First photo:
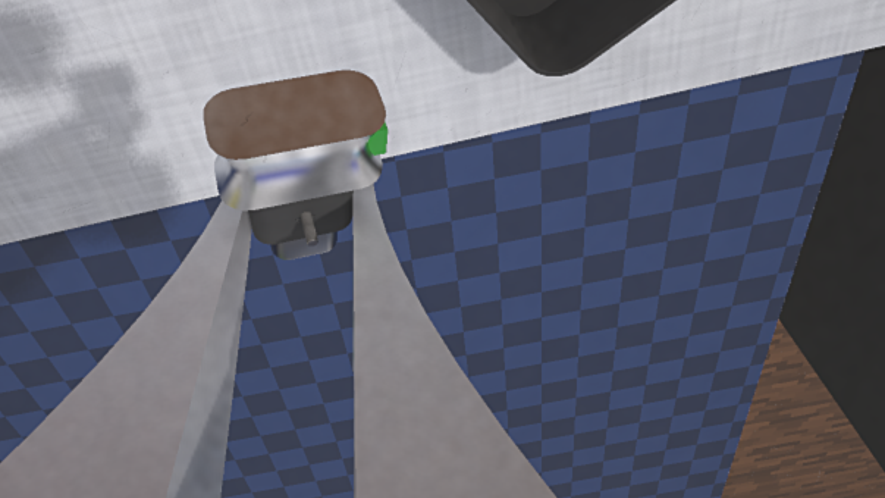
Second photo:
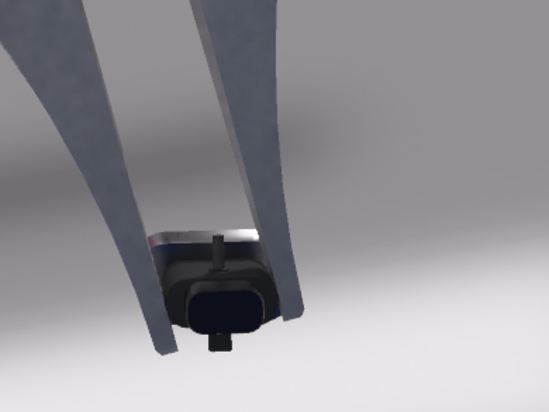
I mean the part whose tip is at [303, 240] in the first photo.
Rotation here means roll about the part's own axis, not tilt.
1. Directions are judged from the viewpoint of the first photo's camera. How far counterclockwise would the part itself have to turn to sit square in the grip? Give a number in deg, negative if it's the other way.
-14
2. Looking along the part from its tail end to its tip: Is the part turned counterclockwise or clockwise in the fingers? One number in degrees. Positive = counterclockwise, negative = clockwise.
14
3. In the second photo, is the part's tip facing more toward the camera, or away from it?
toward
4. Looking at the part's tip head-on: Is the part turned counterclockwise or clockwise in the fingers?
clockwise
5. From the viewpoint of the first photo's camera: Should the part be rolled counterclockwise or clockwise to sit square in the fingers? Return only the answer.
clockwise
